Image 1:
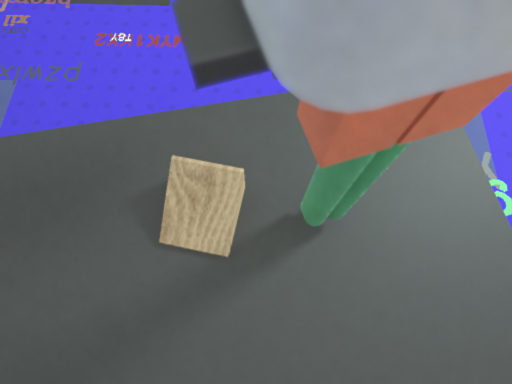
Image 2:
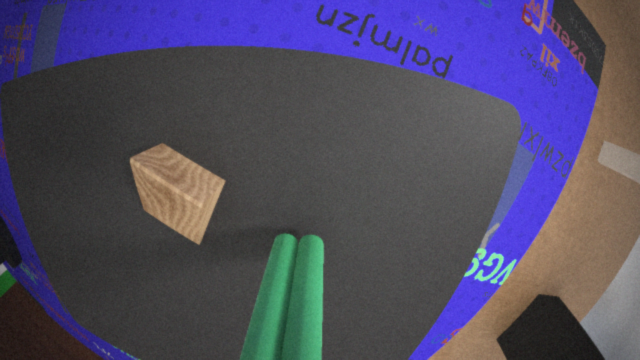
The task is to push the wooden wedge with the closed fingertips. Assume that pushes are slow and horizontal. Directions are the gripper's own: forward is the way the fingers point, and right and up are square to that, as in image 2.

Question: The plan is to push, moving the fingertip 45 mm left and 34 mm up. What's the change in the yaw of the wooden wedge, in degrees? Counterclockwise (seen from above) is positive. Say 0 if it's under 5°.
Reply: 36
